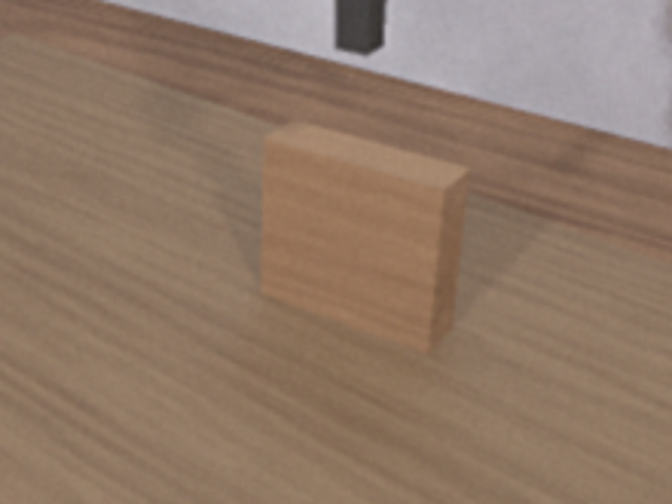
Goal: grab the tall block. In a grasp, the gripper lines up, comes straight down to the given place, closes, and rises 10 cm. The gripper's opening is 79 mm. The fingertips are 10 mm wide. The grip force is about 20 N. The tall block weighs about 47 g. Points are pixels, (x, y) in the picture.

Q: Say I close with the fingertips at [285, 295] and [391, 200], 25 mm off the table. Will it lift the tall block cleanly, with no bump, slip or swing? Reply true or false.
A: true
